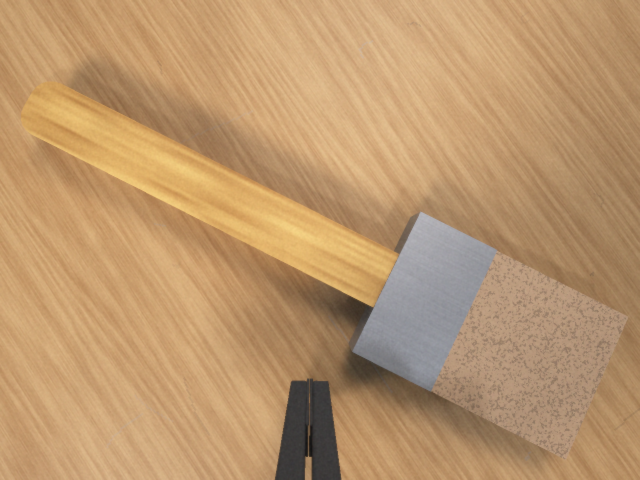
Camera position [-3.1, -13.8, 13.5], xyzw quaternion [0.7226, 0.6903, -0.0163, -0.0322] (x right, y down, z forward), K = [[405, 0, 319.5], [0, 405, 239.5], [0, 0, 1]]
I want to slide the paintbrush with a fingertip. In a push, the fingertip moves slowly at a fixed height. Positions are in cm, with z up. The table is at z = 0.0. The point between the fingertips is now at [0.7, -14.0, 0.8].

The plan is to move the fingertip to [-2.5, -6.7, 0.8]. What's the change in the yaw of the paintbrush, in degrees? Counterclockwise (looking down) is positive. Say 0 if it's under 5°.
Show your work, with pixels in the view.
The push goes from [309, 395] to [538, 279].
In the view, it goes mostly right.
The center of mass is at [369, 273].
The push's line passes below the center of mass.
Pushing right, below the center of mass, turns it counterclockwise.
Answer: 23

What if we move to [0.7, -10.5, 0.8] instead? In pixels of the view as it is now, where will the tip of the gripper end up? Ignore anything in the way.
[426, 388]

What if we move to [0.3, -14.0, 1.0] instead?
[308, 381]
